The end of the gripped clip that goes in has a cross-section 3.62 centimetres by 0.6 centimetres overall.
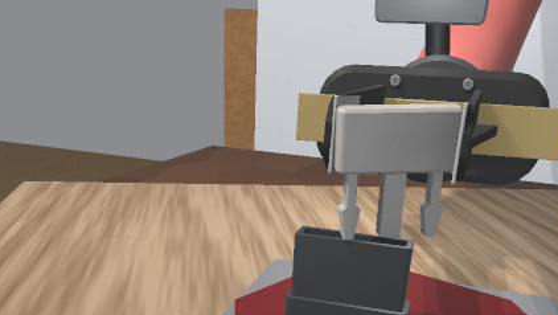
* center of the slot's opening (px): (354,236)
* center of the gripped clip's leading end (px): (387,235)
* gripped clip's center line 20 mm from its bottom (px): (393,178)
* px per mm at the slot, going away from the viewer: 0.8
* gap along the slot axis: 2 mm
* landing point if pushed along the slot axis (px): (386,239)
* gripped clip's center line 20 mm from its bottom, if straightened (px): (394,177)

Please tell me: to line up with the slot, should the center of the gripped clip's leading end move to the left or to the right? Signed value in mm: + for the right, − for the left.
-12

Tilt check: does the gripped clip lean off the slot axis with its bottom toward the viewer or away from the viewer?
away

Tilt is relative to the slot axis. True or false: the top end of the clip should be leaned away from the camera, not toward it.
True

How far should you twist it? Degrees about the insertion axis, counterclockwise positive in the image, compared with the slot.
-23

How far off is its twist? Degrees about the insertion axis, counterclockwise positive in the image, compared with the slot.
+23

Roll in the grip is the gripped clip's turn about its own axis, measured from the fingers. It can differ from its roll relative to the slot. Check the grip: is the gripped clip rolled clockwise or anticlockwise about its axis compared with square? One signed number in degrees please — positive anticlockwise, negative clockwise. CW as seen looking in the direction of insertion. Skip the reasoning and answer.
23

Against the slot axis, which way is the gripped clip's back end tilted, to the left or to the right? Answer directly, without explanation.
left

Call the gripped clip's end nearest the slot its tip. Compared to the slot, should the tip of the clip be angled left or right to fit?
Left.
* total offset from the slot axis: 12 mm
